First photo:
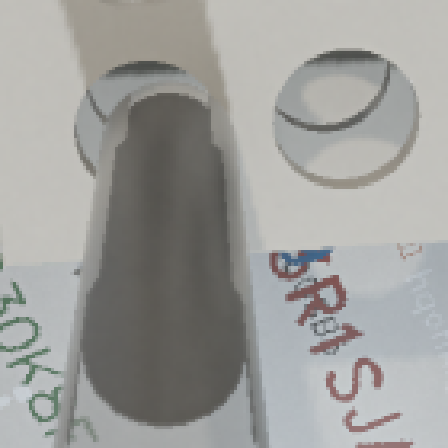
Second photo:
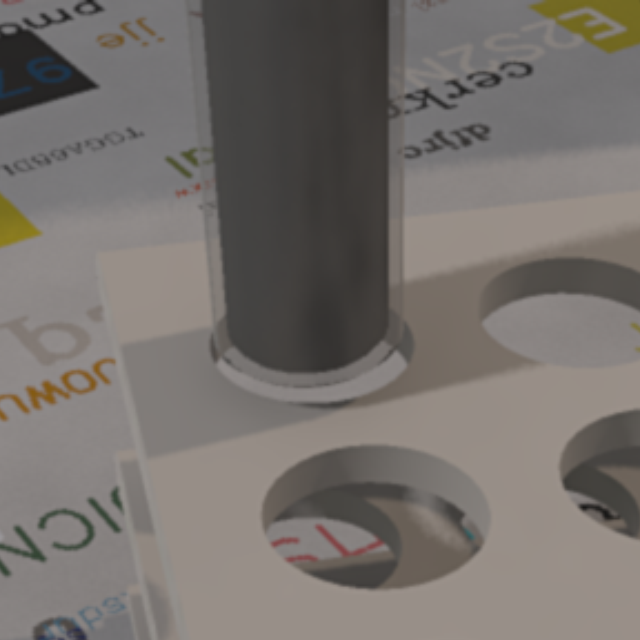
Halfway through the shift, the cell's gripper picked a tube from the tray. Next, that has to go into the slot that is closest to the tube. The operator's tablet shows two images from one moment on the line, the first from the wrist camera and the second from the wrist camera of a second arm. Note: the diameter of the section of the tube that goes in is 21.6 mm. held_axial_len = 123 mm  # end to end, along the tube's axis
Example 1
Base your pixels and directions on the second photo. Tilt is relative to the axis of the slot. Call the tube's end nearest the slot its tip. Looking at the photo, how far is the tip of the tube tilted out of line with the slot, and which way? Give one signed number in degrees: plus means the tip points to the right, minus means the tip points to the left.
2°
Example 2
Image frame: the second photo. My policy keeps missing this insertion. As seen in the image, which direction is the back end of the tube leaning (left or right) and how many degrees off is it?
Left, 2 degrees
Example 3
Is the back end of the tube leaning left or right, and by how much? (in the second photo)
Left, 2°
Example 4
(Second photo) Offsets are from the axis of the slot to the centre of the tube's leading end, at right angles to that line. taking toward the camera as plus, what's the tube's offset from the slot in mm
+3.7 mm
